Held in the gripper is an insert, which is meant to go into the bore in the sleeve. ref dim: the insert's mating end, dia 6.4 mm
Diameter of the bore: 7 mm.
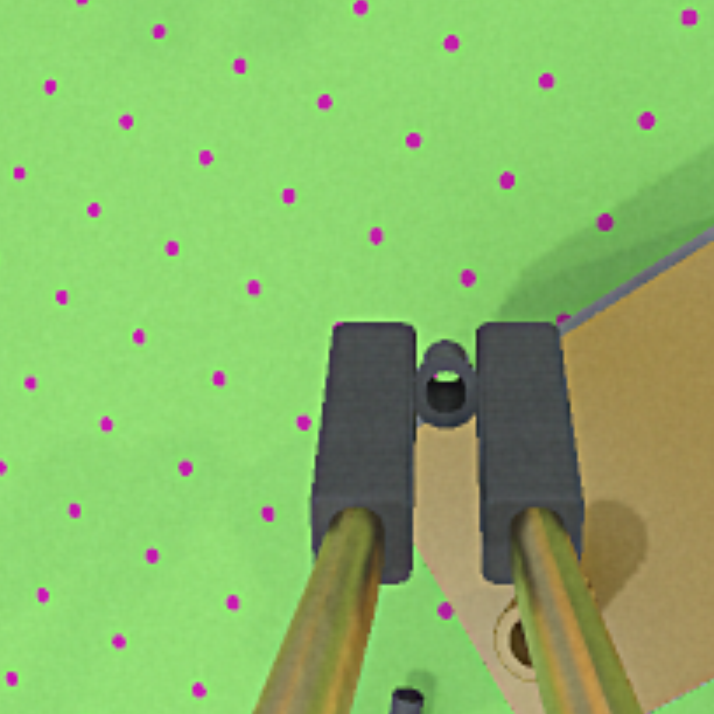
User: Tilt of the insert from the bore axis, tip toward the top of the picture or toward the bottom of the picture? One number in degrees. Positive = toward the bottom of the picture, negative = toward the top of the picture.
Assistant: -1

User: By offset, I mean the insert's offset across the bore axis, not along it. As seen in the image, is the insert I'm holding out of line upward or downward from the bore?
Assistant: upward

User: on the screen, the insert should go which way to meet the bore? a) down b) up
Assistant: a

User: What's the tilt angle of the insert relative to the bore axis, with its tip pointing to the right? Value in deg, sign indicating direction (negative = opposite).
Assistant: -17

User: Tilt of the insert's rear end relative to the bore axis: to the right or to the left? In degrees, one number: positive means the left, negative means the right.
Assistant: -17
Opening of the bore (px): [532, 643]
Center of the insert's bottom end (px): [445, 363]
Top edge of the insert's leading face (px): [445, 339]
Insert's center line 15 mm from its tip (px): [446, 383]
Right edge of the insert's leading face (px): [469, 363]
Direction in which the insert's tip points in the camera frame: [0.02, 0.01, 1.00]
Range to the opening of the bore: 19.3 cm
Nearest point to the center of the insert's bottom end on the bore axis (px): [512, 673]
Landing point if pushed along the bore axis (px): [469, 352]
